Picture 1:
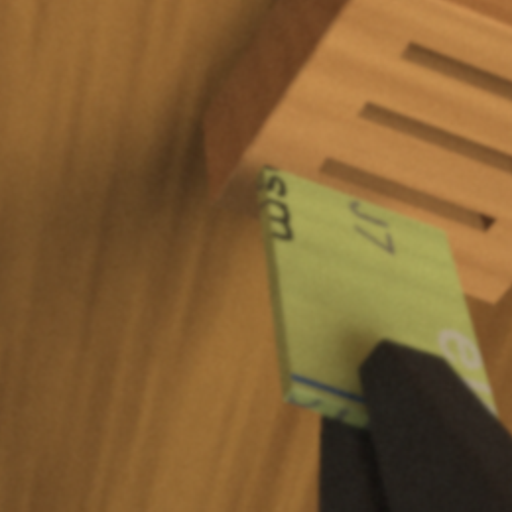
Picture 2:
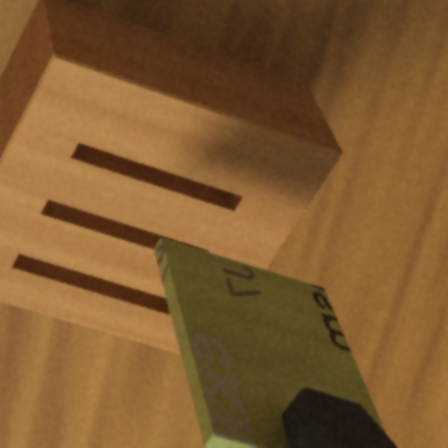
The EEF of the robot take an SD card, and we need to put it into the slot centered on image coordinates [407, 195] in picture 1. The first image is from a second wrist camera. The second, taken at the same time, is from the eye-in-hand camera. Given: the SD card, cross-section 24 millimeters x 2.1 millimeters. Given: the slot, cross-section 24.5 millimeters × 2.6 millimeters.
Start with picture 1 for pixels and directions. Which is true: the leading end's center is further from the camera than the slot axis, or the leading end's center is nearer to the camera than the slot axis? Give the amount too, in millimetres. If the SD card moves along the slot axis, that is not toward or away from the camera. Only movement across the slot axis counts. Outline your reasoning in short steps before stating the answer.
Picture 1: leading end at [350, 202], slot at [407, 195]
Picture 2: leading end at [239, 267], slot at [158, 177]
Let g be the gap along the axis, d the offset away from picture 1's camera, and s the offset to the right in picture 1
s ≈ -6.8 mm
In picture 1 it looks -0.5 mm out along the axis: 0.7 g + 0.71 d + 0.02 s = -0.5
In picture 2 it looks 13.7 mm out along the axis: 0.61 g - 0.79 d + 0.02 s = 13.7
Solving: g = 9.7 mm, d = -10.0 mm
Answer: Nearer, 10.0 mm
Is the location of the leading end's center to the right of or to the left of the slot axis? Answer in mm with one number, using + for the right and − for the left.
-6.8
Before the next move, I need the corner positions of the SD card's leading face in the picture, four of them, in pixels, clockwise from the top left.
[263, 163], [444, 229], [435, 241], [255, 175]
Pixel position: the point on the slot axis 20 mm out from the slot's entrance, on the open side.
[440, 318]
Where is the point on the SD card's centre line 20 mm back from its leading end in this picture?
[378, 336]
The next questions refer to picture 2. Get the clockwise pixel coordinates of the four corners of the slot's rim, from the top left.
[78, 142], [243, 196], [234, 211], [70, 158]
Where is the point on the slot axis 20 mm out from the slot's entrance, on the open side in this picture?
[185, 277]
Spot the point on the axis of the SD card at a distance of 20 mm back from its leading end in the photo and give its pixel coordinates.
[279, 383]
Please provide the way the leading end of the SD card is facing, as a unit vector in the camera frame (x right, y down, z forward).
[-0.05, -0.48, 0.88]
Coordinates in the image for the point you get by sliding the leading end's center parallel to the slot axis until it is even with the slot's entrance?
[223, 220]
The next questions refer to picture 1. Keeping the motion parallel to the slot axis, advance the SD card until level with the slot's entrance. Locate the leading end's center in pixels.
[339, 147]
